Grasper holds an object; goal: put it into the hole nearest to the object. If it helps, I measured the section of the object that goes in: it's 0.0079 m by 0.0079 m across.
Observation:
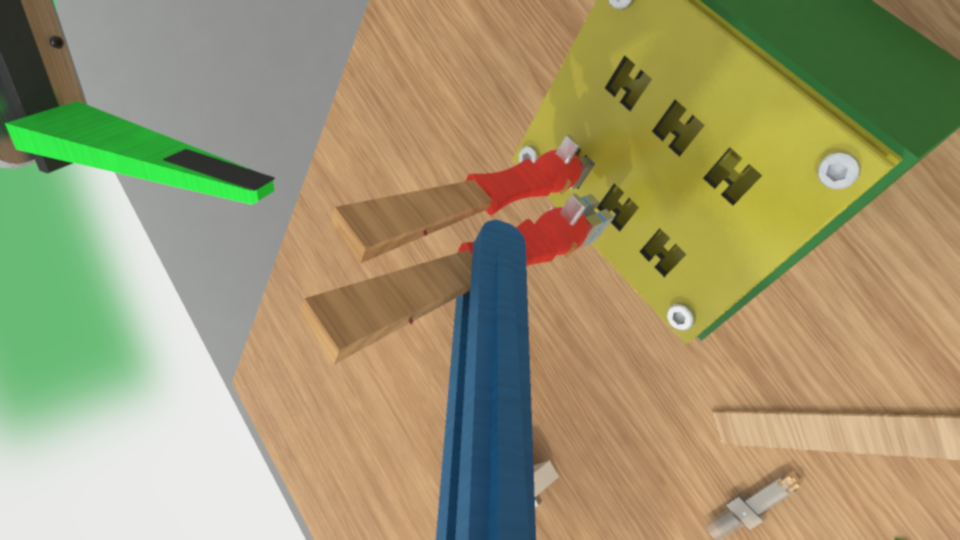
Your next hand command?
It's lined up and straight, so slide it straight in.
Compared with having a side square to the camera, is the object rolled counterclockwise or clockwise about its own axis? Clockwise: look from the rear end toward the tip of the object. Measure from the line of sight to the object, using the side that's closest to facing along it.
counterclockwise
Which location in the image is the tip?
[594, 216]
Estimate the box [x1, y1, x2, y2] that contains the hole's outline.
[596, 185, 639, 229]
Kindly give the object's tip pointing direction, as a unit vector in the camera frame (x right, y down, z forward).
[0.71, -0.31, 0.63]
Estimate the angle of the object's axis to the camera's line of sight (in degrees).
38.0
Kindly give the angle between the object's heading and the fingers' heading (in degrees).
47.5
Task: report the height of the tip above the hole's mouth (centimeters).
0.9
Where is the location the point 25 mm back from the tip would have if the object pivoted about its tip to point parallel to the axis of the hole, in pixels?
[524, 246]
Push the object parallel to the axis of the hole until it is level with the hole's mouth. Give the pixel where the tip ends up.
[617, 207]
